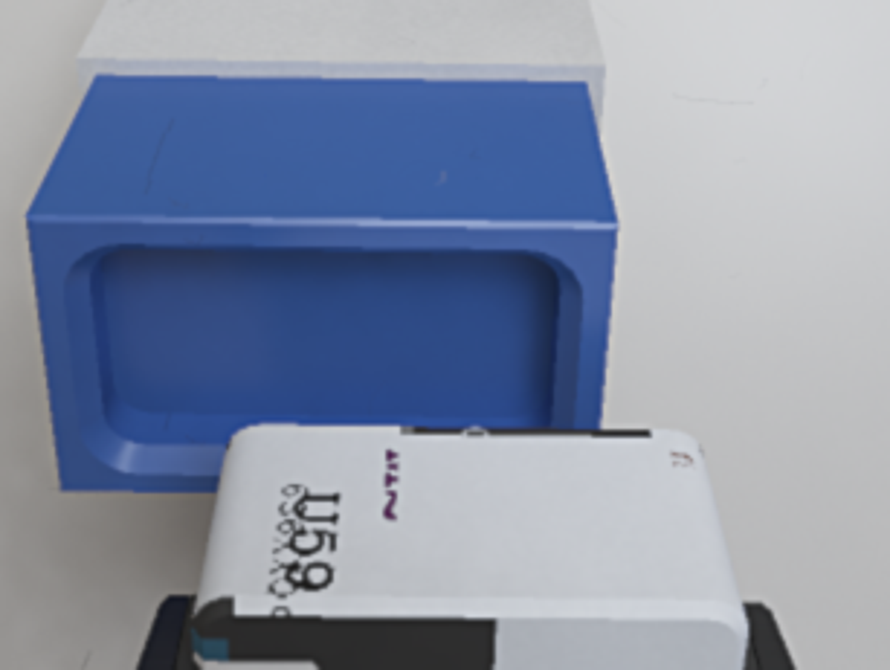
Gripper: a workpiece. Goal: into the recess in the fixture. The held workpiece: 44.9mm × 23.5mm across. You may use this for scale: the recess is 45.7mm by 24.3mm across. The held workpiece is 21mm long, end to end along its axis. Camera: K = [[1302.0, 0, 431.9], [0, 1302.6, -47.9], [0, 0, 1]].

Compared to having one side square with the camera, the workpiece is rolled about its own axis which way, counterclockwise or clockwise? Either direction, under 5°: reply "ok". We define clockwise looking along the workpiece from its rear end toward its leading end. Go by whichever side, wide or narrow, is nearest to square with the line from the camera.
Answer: ok
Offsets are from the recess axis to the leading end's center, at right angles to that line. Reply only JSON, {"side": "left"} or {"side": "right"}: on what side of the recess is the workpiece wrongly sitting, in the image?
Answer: {"side": "right"}
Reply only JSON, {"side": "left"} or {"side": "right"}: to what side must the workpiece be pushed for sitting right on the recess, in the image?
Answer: {"side": "left"}
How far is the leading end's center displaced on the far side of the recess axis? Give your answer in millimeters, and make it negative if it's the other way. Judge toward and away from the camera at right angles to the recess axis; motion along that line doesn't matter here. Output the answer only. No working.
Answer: 12
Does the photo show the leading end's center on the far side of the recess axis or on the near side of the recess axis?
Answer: Far side
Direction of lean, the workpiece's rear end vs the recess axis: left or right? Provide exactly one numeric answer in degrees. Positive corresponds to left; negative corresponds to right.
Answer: 0
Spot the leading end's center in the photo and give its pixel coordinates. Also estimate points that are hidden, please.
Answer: (462, 514)
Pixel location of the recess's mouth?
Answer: (325, 366)
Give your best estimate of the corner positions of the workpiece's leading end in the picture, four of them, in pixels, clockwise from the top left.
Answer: (236, 425), (693, 430), (673, 597), (245, 592)
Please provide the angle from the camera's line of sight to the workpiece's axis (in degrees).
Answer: 46°
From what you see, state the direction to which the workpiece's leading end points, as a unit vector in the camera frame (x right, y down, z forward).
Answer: [0.00, -0.39, 0.92]
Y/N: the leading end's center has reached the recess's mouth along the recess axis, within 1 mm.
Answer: No
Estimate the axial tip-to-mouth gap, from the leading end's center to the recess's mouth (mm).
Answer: 7 mm
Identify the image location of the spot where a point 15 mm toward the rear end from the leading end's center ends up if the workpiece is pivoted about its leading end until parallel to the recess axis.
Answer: (465, 650)
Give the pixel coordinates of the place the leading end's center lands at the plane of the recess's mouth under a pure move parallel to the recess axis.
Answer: (461, 462)
